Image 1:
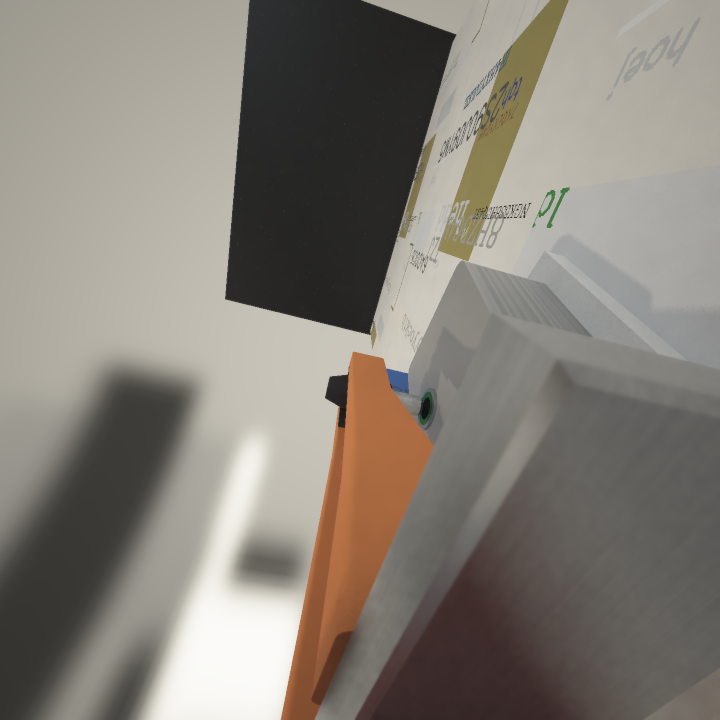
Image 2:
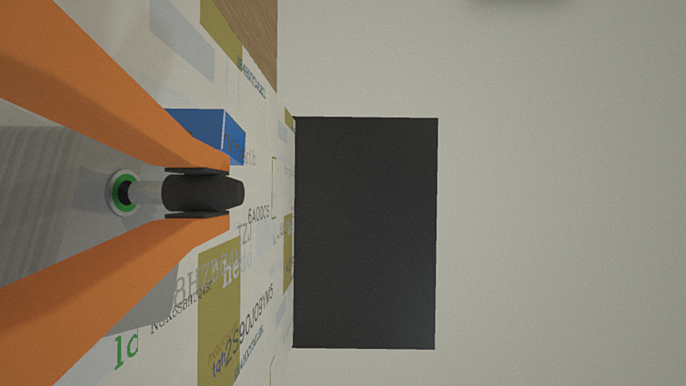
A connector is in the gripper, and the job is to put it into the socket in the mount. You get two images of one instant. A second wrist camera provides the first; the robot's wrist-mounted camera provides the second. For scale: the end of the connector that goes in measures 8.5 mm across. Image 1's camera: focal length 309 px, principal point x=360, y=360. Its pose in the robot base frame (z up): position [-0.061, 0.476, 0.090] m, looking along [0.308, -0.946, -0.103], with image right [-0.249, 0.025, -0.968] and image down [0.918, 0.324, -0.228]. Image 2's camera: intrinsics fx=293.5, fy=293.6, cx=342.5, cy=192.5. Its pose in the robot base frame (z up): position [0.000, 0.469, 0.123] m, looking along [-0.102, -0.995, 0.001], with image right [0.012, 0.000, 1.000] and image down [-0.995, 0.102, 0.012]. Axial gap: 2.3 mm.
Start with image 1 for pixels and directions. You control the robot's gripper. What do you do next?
It's lined up and straight, so guide it straight in.

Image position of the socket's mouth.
x=425, y=408

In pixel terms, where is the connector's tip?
x=420, y=407

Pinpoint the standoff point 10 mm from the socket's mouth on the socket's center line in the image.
x=402, y=403

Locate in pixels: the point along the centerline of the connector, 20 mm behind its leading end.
x=372, y=396

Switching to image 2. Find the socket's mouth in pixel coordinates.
x=127, y=192

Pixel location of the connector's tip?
x=133, y=192

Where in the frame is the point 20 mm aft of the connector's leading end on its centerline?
x=189, y=192

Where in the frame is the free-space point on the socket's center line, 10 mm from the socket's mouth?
x=155, y=193

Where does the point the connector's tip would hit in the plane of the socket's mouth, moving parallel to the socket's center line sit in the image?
x=126, y=192

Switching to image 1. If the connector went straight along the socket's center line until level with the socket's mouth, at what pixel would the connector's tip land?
x=425, y=408
